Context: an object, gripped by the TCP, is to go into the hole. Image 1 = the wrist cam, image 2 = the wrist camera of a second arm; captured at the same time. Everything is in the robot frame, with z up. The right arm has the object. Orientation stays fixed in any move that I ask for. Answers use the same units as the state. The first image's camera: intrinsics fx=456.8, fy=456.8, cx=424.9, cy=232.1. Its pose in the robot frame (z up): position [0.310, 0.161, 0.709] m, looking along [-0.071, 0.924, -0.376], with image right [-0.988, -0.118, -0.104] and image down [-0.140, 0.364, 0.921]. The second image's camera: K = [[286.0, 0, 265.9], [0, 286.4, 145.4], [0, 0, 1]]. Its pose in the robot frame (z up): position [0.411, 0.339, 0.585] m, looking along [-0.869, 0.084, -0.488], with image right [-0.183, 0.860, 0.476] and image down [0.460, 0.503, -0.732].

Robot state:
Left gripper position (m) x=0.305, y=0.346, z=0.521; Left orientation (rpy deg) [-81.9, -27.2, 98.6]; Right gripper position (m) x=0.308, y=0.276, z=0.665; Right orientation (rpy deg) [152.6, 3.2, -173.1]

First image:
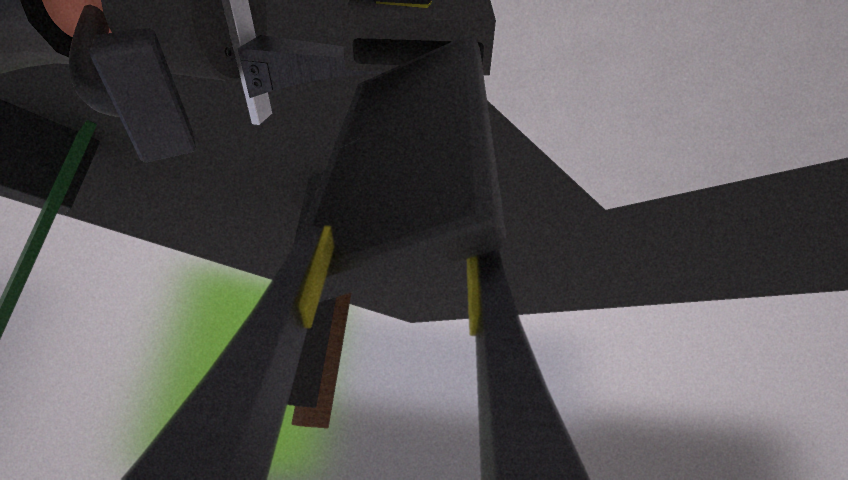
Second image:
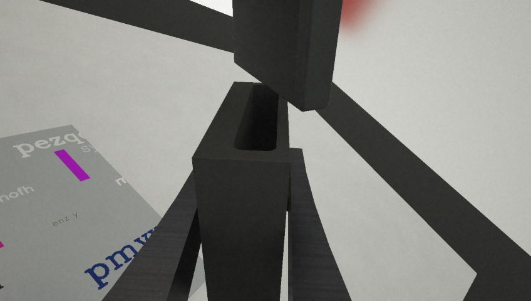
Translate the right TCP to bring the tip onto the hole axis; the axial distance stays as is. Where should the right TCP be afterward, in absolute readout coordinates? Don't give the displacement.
x=0.308, y=0.273, z=0.664
